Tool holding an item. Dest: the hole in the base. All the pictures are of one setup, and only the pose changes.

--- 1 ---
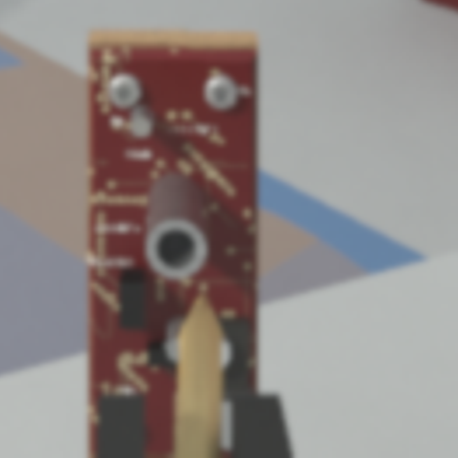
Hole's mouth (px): (176, 249)
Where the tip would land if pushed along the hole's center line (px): (200, 249)
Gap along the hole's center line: 10.9 mm

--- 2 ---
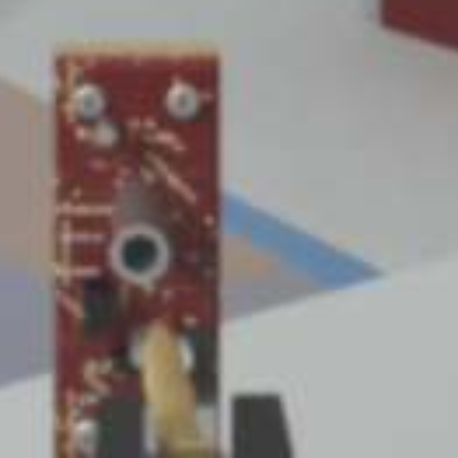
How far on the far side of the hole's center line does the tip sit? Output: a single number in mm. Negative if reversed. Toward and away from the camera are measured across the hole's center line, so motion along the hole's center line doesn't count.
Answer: 0.8
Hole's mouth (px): (139, 254)
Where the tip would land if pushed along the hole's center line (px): (154, 259)
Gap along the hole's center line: 15.1 mm

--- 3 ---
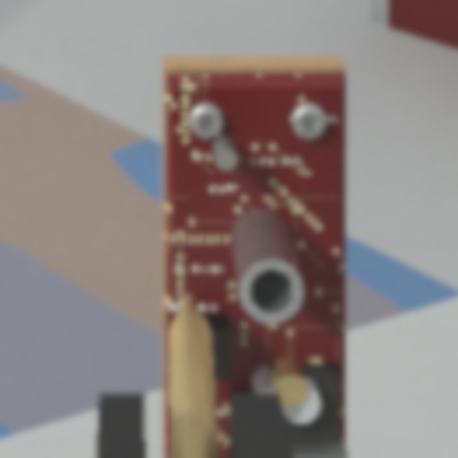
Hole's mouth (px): (271, 291)
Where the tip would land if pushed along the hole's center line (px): (188, 294)
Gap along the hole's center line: 0.2 mm

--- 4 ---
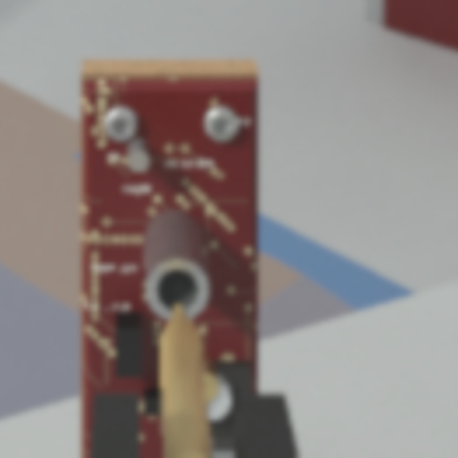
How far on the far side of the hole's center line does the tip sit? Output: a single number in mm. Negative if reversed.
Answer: 0.0
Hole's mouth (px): (177, 290)
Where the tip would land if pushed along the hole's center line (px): (177, 290)
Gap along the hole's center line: 3.7 mm

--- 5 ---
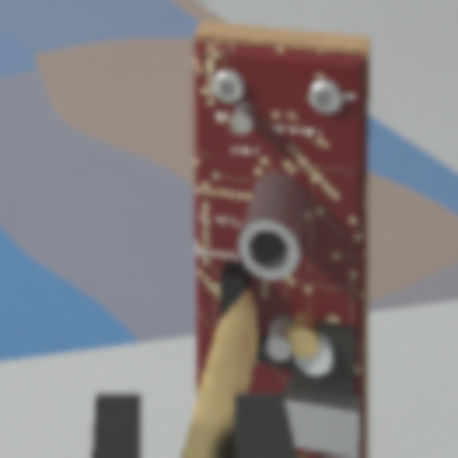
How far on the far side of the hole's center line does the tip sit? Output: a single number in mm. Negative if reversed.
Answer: -0.5
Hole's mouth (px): (268, 250)
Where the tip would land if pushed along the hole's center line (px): (260, 243)
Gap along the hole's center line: 11.3 mm

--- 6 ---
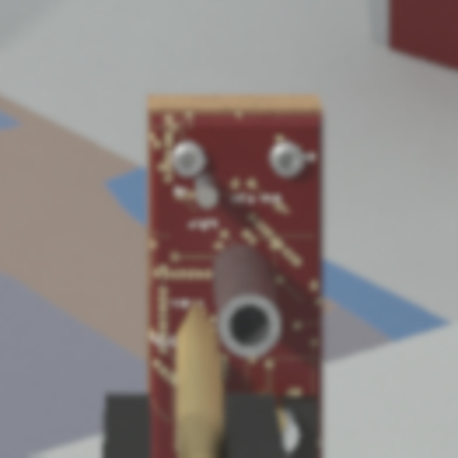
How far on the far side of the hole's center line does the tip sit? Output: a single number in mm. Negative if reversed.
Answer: -7.3
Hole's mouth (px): (249, 325)
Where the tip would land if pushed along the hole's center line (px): (194, 277)
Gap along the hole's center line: 6.0 mm

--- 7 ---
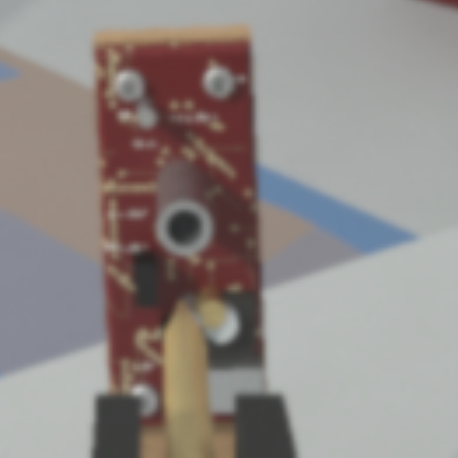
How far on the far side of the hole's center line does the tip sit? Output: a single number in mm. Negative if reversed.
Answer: -3.4
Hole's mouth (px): (184, 228)
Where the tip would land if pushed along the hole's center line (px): (176, 206)
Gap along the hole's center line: 24.3 mm

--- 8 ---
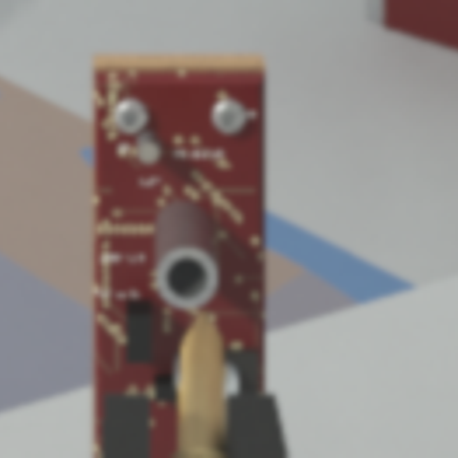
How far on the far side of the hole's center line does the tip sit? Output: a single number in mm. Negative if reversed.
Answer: 0.4
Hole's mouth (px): (187, 278)
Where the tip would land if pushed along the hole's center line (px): (200, 280)
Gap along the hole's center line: 7.7 mm
